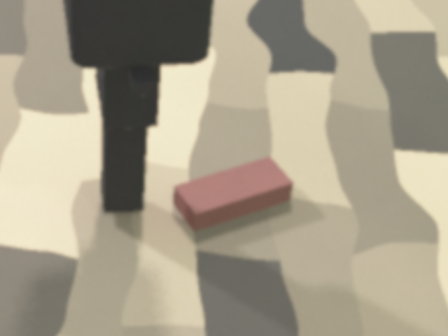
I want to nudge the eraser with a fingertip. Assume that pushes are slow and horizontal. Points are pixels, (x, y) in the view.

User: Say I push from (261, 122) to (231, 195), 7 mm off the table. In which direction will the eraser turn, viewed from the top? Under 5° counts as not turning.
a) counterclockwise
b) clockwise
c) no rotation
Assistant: b
